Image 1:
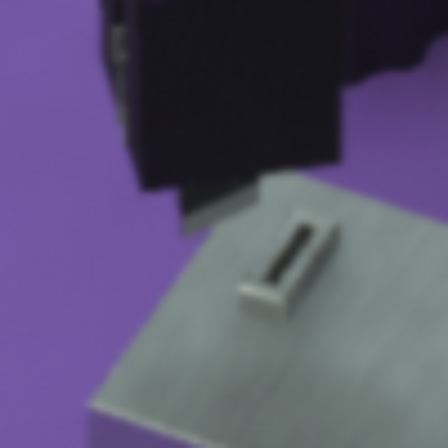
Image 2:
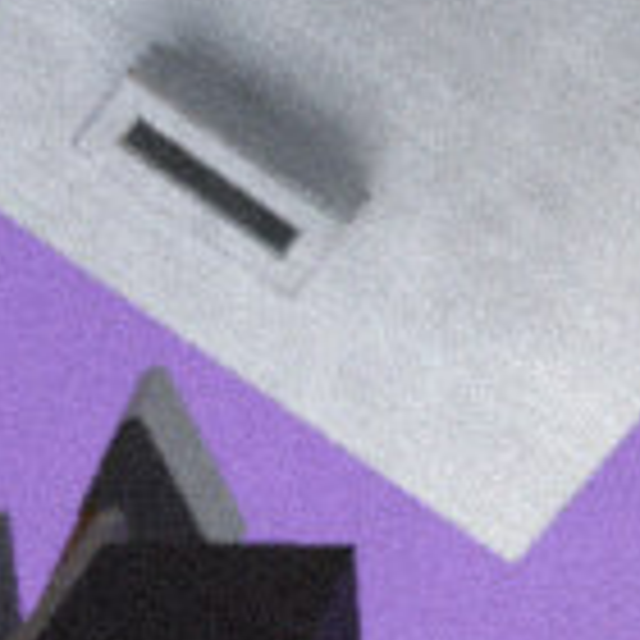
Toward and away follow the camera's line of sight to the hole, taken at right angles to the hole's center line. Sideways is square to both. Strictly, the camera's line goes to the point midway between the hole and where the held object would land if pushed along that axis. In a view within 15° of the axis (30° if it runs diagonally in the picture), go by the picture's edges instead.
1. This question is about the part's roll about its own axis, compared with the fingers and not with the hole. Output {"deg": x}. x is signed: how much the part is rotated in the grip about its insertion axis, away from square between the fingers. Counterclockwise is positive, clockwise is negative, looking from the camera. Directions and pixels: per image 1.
{"deg": 18}
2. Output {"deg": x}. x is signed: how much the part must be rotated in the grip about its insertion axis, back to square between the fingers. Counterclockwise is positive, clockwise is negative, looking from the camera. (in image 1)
{"deg": -18}
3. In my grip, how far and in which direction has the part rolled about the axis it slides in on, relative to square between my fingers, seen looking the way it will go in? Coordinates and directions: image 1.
18° counterclockwise
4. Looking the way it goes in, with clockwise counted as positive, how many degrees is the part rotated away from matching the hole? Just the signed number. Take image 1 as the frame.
+34
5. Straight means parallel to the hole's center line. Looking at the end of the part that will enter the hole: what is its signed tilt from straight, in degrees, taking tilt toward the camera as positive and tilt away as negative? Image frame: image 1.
-9°
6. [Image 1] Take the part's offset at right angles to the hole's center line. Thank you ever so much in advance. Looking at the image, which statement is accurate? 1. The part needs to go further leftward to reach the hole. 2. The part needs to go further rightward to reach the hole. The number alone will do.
2
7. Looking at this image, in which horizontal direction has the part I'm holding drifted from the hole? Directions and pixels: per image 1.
To the left.
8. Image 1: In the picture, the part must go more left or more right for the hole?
More right
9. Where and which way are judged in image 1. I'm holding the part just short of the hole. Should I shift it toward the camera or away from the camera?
I should shift it away from the camera.
